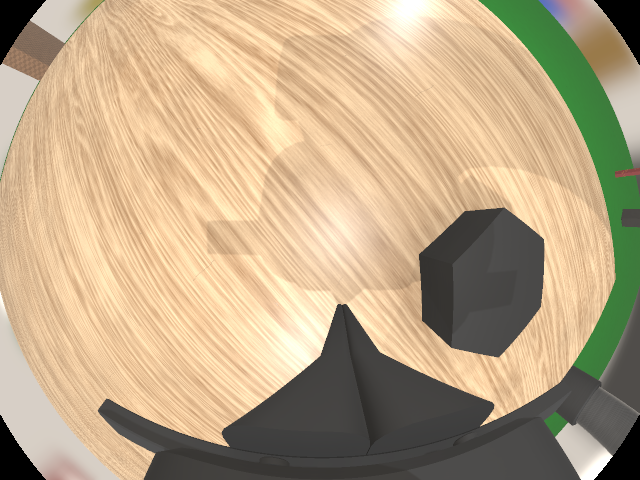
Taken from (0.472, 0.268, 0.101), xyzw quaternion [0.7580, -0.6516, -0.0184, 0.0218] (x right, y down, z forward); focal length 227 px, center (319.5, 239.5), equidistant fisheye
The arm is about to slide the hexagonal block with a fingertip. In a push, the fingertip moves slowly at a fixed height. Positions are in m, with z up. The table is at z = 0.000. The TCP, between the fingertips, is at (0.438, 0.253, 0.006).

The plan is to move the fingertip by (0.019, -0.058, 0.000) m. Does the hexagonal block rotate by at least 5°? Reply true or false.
false

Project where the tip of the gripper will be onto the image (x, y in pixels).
(461, 282)

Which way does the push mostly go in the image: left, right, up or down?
right

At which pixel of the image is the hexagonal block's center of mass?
(486, 282)

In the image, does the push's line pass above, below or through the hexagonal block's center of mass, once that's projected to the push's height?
Through it

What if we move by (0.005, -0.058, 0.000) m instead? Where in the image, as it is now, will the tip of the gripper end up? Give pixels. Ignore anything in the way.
(453, 308)

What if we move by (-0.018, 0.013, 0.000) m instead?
(306, 340)
